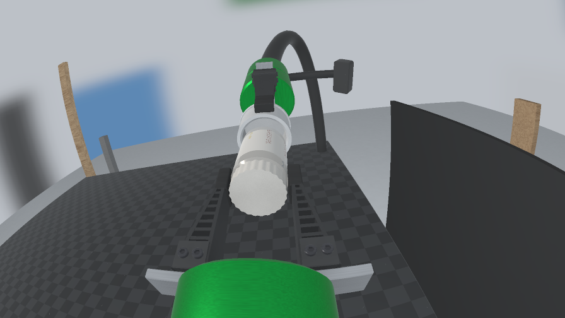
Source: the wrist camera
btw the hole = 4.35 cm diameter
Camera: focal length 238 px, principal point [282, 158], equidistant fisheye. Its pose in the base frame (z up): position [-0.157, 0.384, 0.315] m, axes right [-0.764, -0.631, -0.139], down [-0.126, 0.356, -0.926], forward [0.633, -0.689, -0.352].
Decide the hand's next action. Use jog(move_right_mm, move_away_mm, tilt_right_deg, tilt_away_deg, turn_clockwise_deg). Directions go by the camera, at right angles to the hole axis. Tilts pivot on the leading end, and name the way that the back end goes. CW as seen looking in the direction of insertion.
jog(-0.1, -0.4, 2, 2, 0)
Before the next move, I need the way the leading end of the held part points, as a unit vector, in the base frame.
[0.63, -0.77, 0.13]
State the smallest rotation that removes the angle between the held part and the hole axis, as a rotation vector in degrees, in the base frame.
[-2, -1, 2]
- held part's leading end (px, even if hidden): [264, 146]
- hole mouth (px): [264, 139]
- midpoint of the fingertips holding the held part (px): [260, 175]
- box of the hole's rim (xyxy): [242, 119, 286, 158]
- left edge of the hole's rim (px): [242, 138]
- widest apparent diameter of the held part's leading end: 40 px
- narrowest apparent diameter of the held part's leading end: 36 px
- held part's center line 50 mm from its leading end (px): [260, 175]
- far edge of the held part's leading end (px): [263, 164]
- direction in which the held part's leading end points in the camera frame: [-0.01, -0.48, 0.88]
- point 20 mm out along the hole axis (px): [263, 149]
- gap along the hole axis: 13.6 mm
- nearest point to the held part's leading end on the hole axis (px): [263, 146]
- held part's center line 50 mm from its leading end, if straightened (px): [262, 178]
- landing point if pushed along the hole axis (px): [264, 140]
